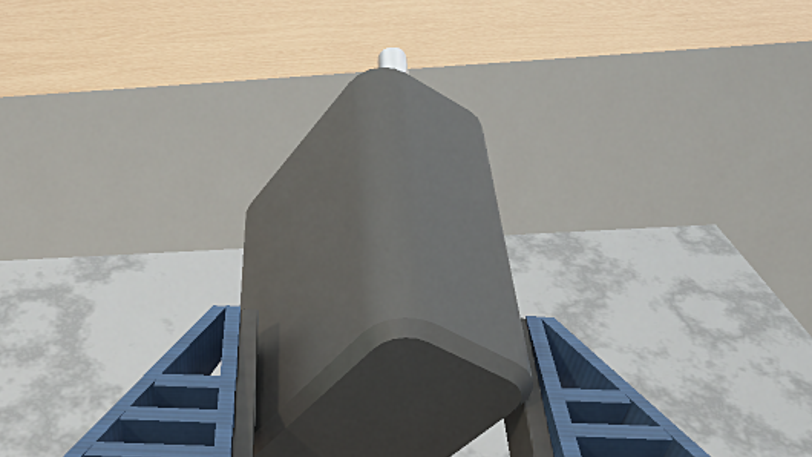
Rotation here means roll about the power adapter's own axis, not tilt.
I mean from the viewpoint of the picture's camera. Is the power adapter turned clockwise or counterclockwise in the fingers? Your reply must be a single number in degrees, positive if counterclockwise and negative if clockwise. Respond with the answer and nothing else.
-31
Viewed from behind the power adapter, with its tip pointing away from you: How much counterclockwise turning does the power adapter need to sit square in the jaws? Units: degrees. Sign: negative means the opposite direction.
31
